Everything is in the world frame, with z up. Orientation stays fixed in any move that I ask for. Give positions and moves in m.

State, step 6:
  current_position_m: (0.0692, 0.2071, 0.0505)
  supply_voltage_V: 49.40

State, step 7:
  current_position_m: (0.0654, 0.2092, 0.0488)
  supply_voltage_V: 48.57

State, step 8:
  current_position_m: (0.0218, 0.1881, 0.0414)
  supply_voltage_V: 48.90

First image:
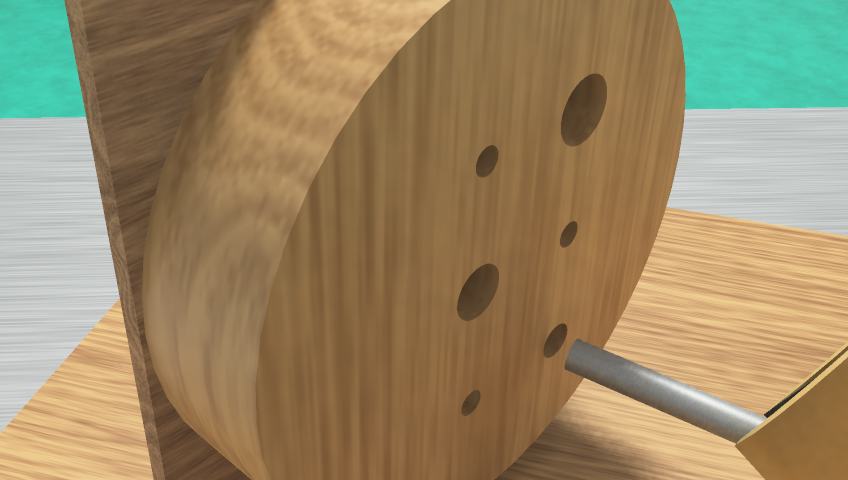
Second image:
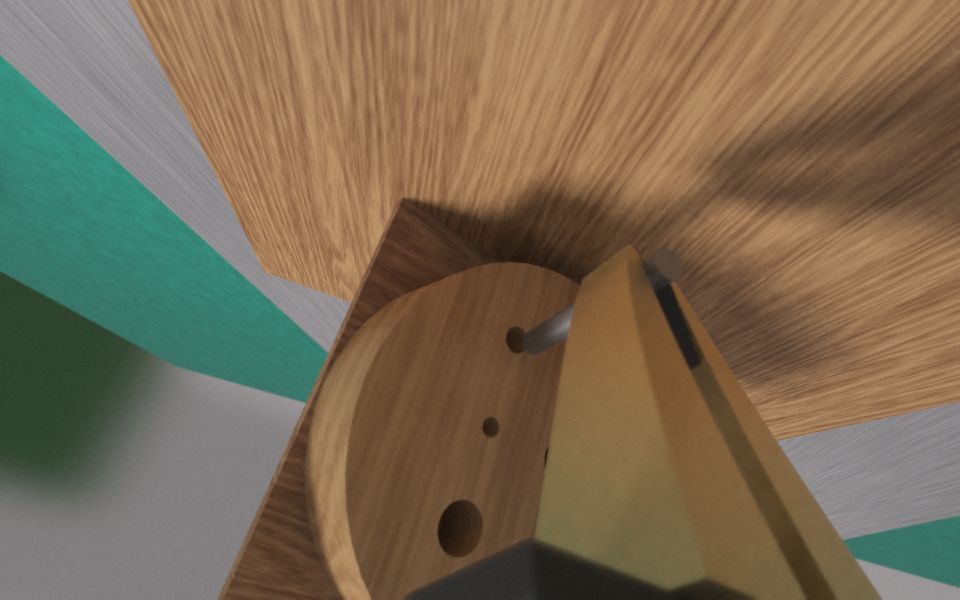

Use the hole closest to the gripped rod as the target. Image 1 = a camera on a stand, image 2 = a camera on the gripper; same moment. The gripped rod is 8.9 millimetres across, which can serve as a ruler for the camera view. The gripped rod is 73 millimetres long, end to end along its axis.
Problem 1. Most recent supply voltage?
48.90 V
